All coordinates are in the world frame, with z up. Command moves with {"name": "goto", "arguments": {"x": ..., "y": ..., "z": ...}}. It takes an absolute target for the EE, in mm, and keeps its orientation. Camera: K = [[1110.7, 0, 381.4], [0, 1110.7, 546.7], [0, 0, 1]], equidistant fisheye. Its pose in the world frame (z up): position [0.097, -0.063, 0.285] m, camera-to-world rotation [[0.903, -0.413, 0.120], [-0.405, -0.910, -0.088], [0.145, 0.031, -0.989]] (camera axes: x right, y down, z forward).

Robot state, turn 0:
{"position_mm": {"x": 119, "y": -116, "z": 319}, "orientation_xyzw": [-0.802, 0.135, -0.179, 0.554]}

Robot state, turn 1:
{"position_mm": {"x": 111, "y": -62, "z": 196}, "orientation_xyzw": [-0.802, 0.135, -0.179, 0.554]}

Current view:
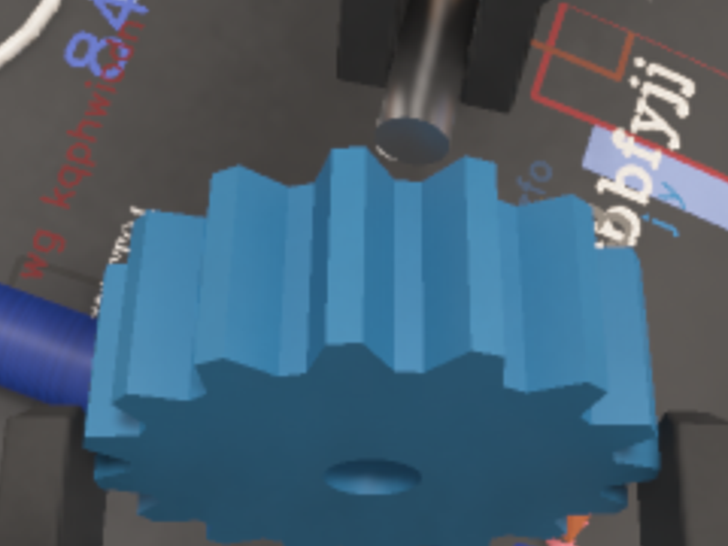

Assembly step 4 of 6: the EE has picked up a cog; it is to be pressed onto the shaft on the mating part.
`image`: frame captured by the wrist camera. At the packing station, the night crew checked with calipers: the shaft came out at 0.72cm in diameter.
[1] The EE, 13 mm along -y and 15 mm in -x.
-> {"name": "goto", "arguments": {"x": 96, "y": -75, "z": 196}}
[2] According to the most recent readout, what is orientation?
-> [-0.802, 0.135, -0.179, 0.554]
